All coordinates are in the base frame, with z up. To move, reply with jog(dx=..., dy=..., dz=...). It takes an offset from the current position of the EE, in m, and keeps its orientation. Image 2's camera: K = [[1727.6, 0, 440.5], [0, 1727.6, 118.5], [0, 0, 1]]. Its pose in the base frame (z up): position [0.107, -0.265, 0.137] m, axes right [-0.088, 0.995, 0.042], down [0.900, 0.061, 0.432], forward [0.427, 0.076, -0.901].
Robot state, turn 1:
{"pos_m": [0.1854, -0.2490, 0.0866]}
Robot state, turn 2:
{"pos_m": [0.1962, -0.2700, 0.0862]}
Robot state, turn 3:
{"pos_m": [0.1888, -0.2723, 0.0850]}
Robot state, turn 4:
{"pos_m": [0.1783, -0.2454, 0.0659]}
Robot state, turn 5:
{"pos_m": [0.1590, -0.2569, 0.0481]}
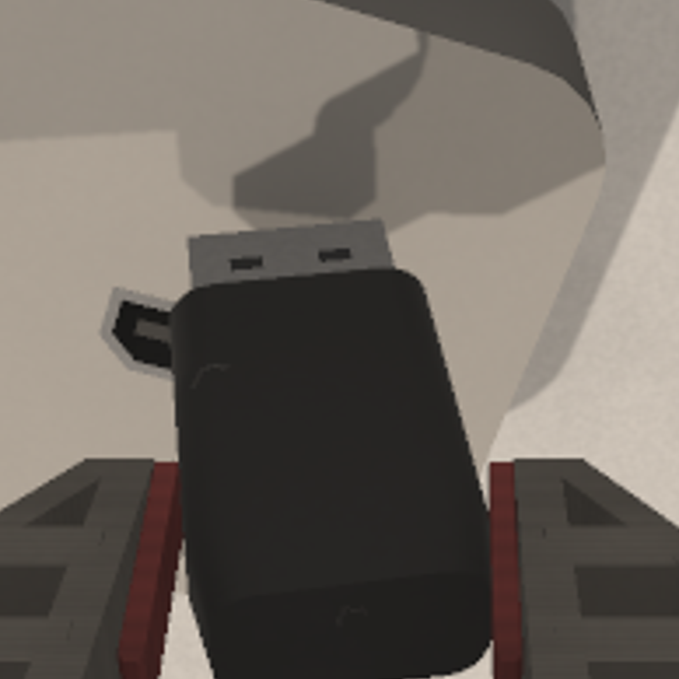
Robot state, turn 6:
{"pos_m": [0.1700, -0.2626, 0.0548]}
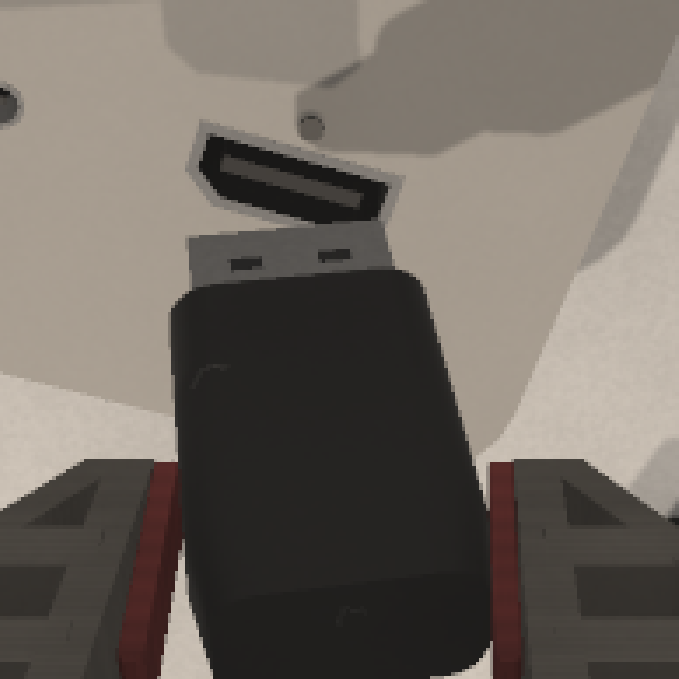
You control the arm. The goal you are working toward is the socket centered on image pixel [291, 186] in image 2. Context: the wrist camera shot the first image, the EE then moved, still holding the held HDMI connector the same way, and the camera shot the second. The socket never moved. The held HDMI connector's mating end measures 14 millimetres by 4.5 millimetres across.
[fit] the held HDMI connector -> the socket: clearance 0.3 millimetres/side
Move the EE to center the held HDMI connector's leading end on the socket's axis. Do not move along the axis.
jog(dx=-0.0001, dy=0.0000, dz=0.0000)
